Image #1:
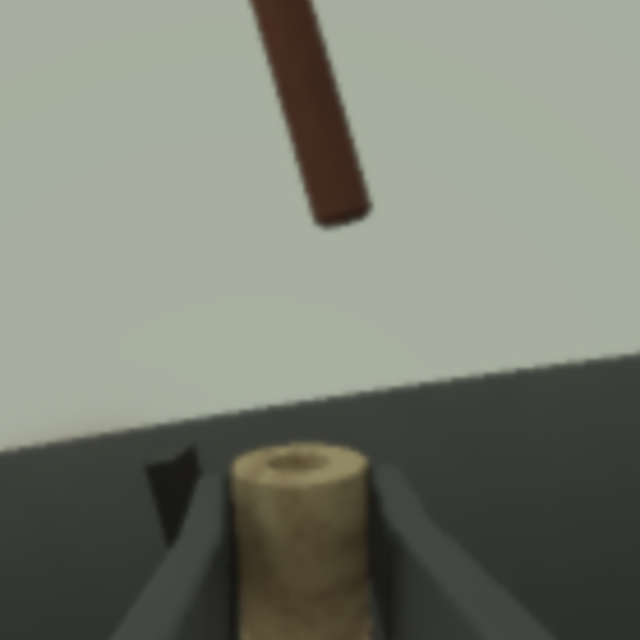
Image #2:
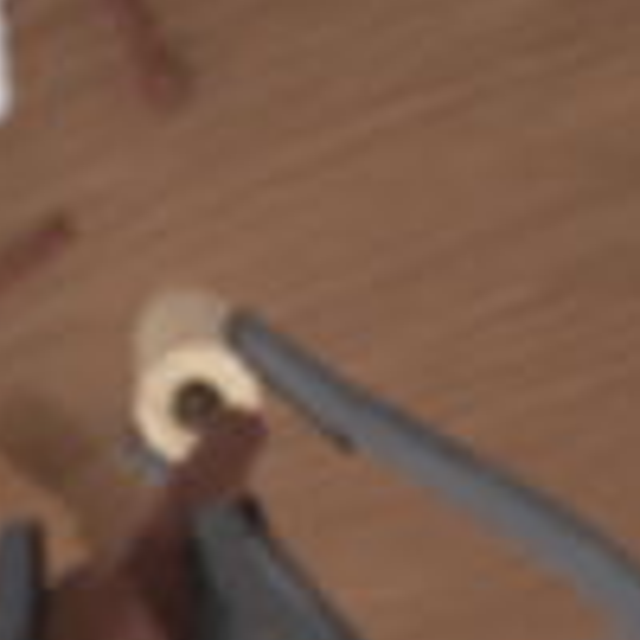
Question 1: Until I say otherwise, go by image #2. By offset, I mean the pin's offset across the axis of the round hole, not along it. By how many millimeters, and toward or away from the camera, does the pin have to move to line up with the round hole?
7.0 mm away from the camera.
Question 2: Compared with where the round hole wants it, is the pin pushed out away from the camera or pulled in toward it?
Pulled in
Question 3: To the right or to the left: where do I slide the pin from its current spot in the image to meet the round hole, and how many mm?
To the left, 6.6 mm
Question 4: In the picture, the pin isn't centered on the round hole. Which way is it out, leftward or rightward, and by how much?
Rightward, 6.6 mm
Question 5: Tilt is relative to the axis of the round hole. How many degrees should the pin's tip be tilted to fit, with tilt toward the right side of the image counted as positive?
-16°
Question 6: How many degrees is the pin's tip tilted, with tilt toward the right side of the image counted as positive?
16°
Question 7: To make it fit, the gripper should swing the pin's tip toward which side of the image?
Left
